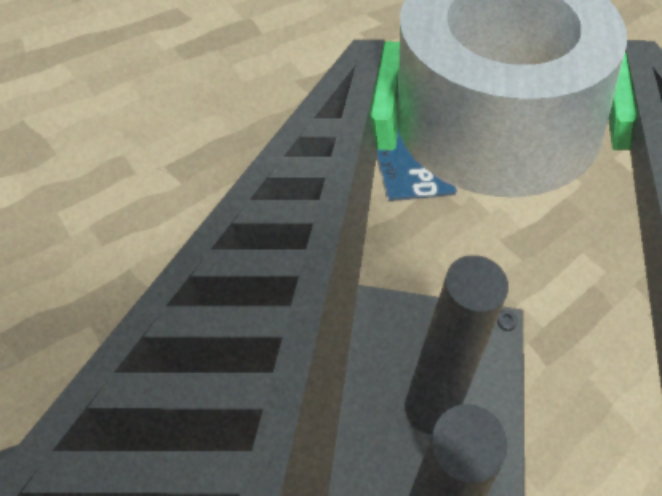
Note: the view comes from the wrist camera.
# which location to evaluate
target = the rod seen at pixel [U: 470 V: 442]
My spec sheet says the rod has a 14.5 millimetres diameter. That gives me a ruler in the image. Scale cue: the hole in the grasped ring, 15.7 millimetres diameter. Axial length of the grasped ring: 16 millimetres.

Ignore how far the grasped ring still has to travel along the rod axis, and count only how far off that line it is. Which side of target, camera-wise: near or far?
Near.
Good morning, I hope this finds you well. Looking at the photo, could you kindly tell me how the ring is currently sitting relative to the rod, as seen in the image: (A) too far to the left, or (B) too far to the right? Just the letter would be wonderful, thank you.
A
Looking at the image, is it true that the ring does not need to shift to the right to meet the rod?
No
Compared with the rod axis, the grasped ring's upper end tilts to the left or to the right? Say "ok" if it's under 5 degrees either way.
left
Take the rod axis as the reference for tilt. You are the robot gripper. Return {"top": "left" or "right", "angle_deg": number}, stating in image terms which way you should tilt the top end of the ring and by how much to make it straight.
{"top": "right", "angle_deg": 7}
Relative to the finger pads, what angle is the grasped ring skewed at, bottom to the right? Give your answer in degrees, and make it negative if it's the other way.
-6
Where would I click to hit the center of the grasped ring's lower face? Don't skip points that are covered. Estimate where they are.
(501, 118)
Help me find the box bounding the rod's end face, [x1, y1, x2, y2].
[432, 404, 507, 482]
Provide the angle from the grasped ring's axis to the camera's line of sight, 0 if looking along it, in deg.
47 degrees
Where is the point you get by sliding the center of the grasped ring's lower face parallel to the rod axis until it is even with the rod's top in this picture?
(397, 433)
